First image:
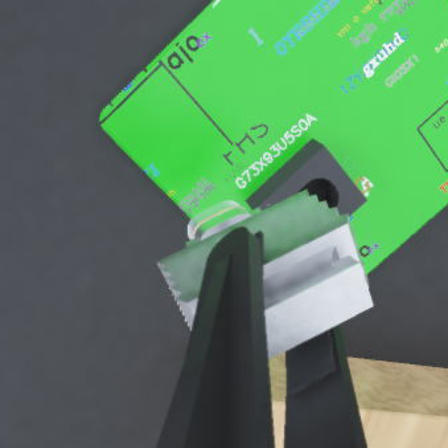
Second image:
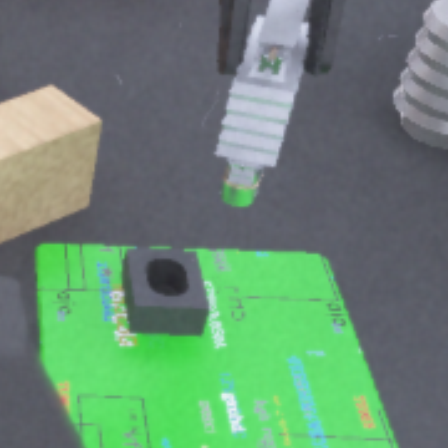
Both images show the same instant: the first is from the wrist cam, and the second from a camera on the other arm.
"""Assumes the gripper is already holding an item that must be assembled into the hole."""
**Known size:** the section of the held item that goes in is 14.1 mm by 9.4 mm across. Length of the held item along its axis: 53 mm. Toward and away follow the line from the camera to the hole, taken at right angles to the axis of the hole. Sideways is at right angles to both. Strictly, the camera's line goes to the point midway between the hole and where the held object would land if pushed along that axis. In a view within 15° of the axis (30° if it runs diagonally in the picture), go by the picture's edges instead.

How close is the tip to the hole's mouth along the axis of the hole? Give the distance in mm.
15 mm
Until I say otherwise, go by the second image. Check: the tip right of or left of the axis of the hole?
right
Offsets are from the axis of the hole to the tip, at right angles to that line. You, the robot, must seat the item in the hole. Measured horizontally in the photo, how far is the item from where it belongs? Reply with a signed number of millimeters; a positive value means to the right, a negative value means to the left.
+12 mm
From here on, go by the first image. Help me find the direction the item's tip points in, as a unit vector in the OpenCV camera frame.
[-0.30, -0.40, 0.87]
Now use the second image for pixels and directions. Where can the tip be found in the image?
(238, 190)
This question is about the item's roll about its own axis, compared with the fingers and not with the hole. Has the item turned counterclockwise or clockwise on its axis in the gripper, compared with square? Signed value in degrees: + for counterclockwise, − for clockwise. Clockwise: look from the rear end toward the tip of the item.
-21
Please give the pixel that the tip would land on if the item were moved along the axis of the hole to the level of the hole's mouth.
(226, 233)
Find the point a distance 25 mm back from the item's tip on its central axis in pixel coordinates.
(258, 115)
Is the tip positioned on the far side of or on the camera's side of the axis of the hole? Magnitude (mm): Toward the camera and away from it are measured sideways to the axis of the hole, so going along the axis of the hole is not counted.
25 mm to the far side
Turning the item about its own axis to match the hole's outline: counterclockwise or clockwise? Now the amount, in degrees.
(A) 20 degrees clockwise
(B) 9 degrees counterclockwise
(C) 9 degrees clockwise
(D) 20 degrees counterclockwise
D
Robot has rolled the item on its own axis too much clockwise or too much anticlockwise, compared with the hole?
clockwise
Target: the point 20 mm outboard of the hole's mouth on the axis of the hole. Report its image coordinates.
(181, 218)
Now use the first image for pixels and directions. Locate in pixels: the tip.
(216, 225)
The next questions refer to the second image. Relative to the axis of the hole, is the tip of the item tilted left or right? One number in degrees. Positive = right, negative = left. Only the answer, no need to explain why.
1
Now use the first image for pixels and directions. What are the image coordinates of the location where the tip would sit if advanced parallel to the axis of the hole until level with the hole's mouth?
(205, 206)
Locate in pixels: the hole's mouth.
(311, 205)
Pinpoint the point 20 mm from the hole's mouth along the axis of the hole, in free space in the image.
(337, 229)
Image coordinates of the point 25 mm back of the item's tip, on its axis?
(249, 260)
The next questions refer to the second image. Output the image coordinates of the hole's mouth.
(166, 276)
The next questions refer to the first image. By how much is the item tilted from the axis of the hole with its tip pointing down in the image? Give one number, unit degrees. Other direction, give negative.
1
